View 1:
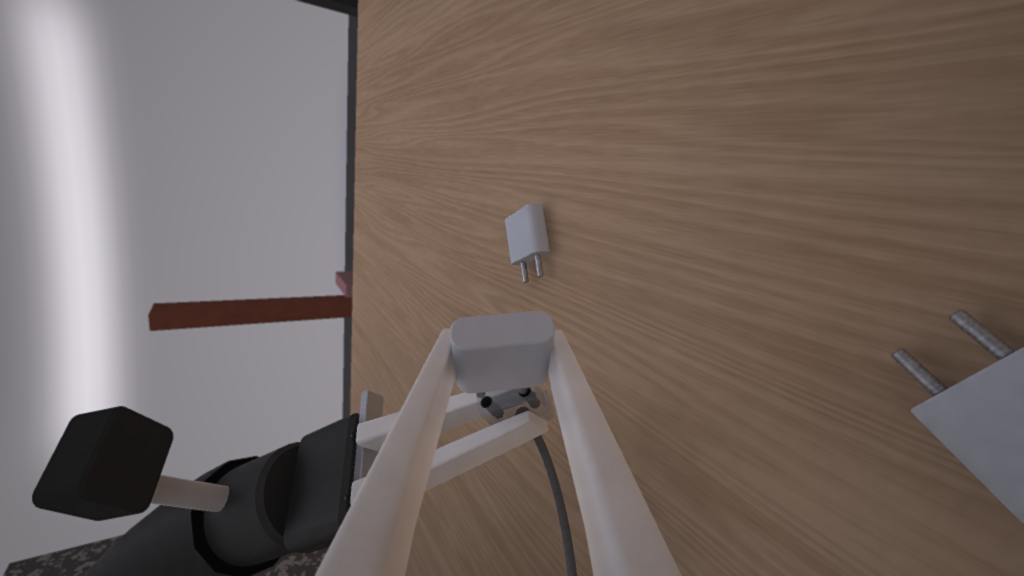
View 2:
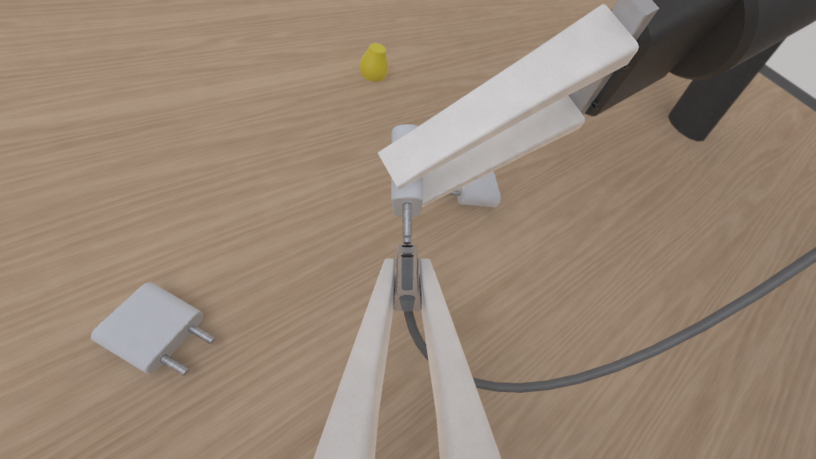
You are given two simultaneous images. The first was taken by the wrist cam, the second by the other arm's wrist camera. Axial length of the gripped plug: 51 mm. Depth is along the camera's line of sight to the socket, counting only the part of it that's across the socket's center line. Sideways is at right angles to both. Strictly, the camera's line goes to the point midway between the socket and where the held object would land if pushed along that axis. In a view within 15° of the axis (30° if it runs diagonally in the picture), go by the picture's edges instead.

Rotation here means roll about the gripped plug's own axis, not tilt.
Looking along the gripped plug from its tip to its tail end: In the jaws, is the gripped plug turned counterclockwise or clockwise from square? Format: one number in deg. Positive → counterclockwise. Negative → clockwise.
-7
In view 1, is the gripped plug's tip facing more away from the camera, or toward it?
Away
